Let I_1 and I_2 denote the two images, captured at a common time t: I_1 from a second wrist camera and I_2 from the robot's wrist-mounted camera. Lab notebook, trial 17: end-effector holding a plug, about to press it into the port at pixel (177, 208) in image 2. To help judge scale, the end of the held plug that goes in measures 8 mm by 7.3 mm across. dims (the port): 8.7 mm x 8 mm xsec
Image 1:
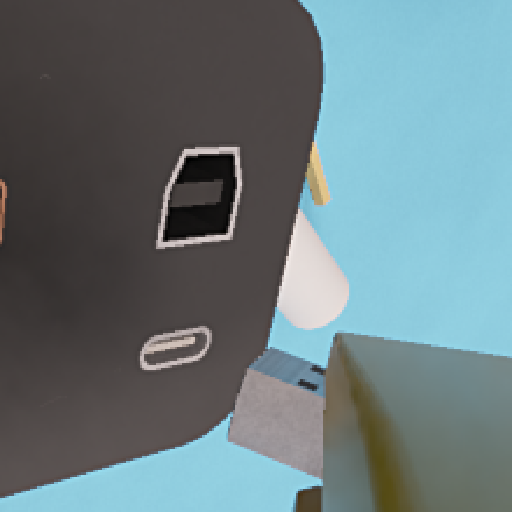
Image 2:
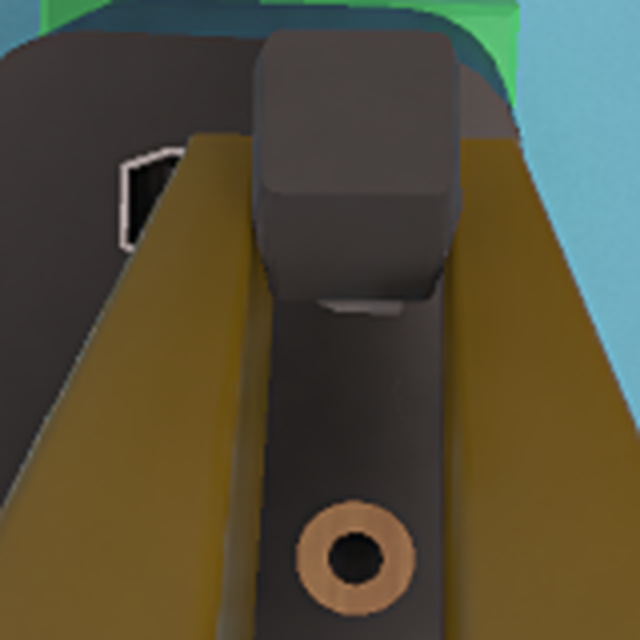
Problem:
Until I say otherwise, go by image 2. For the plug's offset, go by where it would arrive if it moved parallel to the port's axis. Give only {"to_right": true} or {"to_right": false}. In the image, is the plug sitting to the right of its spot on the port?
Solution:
{"to_right": true}
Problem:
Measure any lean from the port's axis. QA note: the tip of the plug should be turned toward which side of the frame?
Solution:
Right
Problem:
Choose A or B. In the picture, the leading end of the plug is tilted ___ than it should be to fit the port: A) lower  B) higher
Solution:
A
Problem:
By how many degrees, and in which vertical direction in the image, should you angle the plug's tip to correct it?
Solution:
23° up
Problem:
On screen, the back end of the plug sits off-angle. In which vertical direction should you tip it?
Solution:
Down
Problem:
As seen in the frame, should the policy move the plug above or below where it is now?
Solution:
Above
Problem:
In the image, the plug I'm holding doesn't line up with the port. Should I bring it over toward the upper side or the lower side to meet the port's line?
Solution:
upper
